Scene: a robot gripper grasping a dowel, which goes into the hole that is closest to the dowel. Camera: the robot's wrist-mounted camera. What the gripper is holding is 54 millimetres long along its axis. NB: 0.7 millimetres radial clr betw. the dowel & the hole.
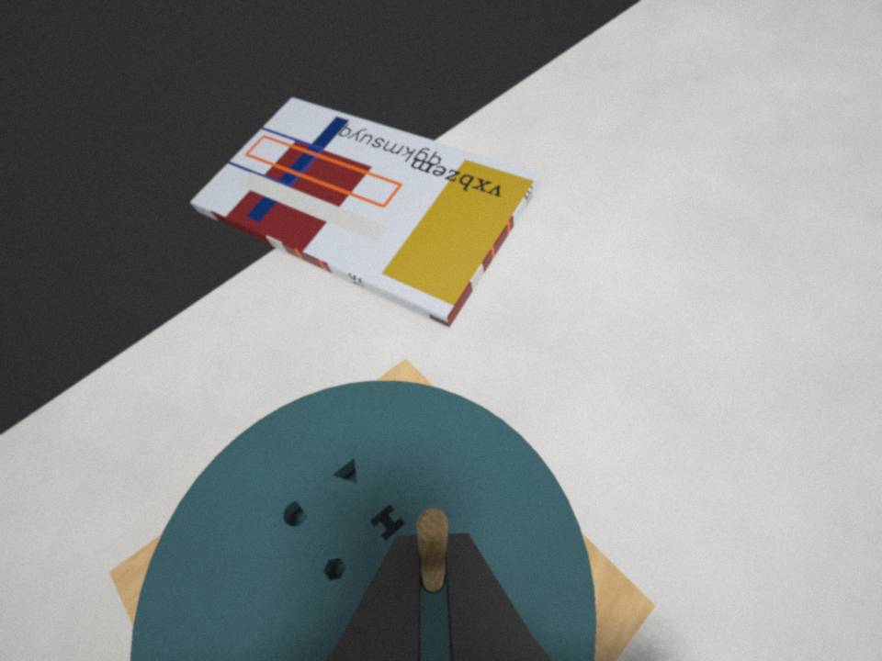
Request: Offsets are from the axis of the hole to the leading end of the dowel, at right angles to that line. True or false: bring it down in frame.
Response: False
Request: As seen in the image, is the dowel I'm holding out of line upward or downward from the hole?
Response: downward
